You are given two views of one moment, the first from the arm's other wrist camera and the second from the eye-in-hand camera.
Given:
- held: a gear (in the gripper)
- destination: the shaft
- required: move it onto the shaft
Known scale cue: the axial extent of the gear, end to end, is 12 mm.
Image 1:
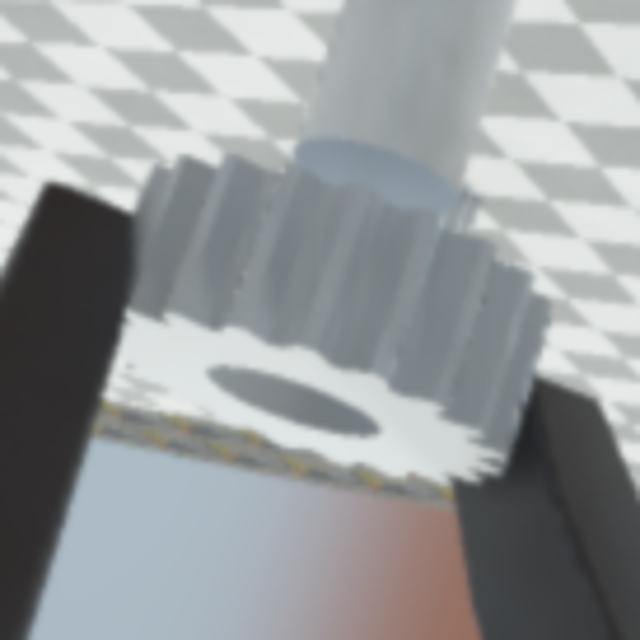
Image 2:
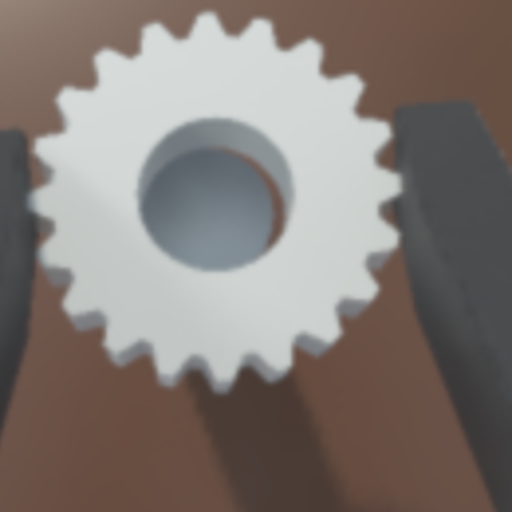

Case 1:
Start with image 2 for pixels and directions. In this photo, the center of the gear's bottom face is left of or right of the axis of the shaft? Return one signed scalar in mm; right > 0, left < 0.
0.8
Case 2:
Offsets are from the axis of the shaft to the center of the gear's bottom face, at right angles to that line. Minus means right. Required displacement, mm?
0.8 mm
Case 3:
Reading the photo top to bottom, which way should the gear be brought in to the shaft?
Toward the top
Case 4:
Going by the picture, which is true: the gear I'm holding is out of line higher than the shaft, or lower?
lower
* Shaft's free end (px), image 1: [374, 176]
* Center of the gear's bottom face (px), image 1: [346, 252]
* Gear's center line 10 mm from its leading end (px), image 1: [304, 372]
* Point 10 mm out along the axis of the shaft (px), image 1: [336, 293]
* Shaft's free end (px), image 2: [204, 214]
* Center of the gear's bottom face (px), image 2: [213, 218]
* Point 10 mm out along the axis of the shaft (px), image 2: [204, 196]
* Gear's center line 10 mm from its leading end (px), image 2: [215, 199]
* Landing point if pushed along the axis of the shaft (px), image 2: [213, 231]
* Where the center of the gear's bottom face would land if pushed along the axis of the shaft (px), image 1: [374, 168]
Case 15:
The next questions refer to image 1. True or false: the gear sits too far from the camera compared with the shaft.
False
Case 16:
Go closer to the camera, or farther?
Farther.
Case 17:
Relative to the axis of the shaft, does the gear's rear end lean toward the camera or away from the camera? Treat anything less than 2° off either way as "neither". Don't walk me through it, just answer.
neither
